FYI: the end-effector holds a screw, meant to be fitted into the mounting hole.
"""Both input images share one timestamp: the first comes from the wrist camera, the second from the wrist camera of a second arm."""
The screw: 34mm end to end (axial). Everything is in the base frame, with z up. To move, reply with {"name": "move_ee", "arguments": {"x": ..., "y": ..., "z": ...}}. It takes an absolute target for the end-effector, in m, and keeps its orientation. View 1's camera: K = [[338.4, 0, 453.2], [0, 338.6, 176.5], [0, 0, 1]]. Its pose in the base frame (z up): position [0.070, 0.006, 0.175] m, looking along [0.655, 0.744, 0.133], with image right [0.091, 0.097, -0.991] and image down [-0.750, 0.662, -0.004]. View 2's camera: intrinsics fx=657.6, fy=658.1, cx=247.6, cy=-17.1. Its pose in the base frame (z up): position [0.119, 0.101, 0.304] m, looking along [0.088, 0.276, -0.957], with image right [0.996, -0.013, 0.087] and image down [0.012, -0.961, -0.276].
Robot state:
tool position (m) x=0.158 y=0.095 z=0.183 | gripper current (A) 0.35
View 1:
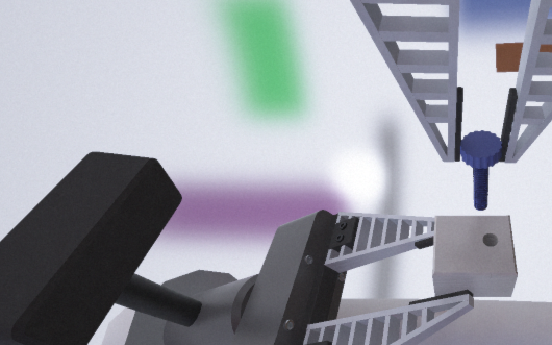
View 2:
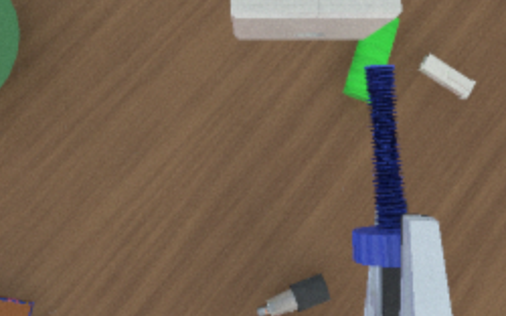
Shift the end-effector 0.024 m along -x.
{"name": "move_ee", "arguments": {"x": 0.134, "y": 0.095, "z": 0.183}}
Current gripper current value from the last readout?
0.35 A
